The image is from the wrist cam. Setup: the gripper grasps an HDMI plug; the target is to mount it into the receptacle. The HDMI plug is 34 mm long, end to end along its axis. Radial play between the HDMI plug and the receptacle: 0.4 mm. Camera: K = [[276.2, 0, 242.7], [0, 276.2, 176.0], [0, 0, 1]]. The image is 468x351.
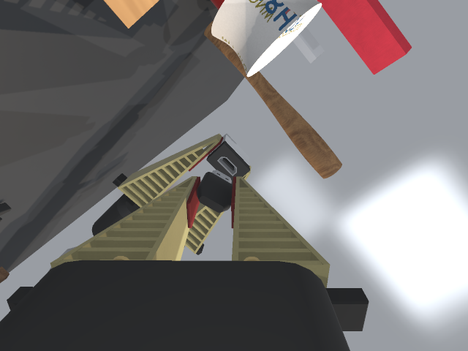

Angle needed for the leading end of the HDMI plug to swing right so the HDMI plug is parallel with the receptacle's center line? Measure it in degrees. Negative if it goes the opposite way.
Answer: -5.2
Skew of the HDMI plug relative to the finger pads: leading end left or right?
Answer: Right
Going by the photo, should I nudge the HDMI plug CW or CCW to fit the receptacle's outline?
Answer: Nudge it 16.2° CW.
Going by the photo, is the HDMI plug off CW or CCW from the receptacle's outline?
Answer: It's off 16.2° CCW.
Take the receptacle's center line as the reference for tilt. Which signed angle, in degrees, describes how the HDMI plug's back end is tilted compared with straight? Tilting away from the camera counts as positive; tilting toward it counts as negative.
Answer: +6.4°
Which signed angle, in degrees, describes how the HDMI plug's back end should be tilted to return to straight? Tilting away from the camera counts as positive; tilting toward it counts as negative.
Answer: -6.4°
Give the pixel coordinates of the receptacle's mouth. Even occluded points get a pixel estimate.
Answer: [228, 165]
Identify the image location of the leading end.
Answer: [222, 176]
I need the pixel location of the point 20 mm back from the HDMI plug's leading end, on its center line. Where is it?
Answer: [216, 191]
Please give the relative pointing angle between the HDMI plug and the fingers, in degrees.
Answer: 8.2
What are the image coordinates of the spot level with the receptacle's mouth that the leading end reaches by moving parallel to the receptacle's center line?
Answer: [224, 164]
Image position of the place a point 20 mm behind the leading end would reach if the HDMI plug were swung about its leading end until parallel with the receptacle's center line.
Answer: [219, 188]
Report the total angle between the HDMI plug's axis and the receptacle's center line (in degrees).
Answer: 8.2
